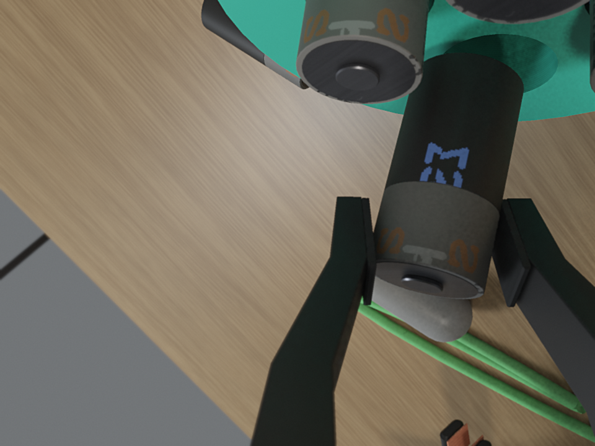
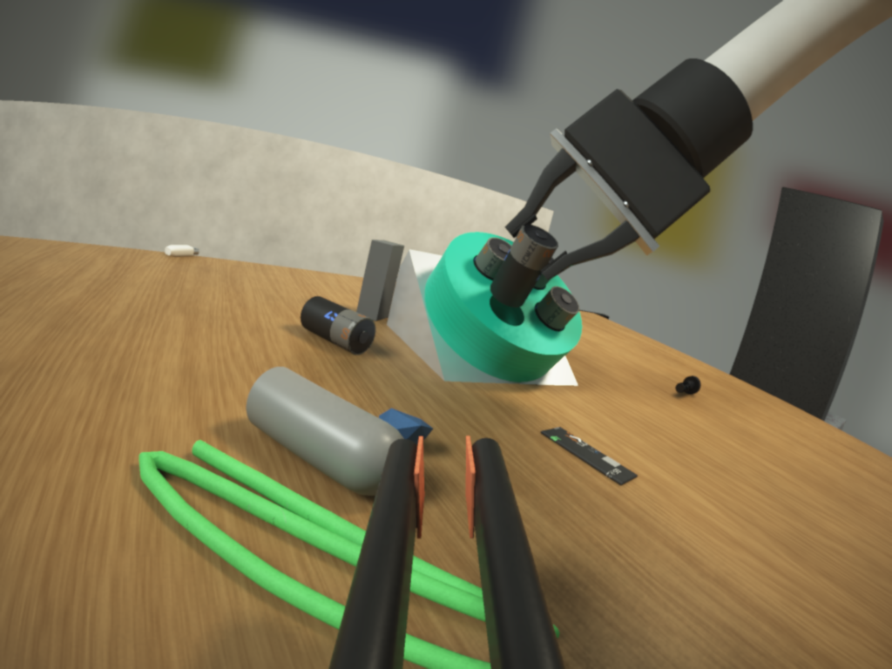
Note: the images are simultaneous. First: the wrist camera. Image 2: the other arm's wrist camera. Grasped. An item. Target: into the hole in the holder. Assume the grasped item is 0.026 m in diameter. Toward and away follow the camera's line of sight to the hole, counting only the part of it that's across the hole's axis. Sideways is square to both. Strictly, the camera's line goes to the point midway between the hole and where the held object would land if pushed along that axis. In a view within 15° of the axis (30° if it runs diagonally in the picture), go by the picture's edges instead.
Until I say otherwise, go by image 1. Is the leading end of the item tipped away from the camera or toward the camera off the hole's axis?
away
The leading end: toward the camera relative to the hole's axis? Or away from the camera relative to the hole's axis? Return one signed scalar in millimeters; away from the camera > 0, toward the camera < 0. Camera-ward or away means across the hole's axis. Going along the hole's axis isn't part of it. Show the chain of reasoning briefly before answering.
Image 1: leading end at [467, 84], hole at [495, 68]
Image 2: leading end at [506, 294], hole at [507, 309]
Let g be the gap along the axis, d the offset away from image 1's camera, and s the offset to the right in image 1
s ≈ -6.4 mm
In image 1 it looks 3.5 mm out along the axis: 0.85 g + 0.53 d + 0.01 s = 3.5
In image 2 it looks 7.6 mm out along the axis: 0.82 g - 0.57 d + 0.04 s = 7.6
Solving: g = 6.7 mm, d = -4.1 mm
So: -4.1
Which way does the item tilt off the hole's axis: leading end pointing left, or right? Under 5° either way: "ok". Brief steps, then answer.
Leading end at [467, 84]
50 mm back along its center line: [422, 281]
If it were straight, that would be at [453, 287]
The difference has a component of 31.0 px left
At about 4.74 px/mm, that's 31.0 / 4.74 = 6.5 mm
Its tail end leans asin(6.5 / 50) = 7° that way, so its leading end points right
So: right
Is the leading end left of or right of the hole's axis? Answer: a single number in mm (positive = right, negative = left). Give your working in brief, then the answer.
Leading end at [467, 84], hole at [495, 68]
Gap along the axis ≈ 6.8 mm
Pushed straight in, it lands at [468, 59]
Its miss has a component of 27.1 px left
Scale that way ≈ 4.26 px/mm
Offset = 27.1 / 4.26 = 6.4 mm
So: -6.4
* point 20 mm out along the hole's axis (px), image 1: [491, 142]
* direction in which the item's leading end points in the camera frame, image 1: [0.27, -0.92, 0.28]
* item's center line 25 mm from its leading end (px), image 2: [523, 266]
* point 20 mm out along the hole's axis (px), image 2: [523, 290]
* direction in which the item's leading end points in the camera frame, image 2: [-0.35, 0.70, 0.62]
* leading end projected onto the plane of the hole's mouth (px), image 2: [501, 301]
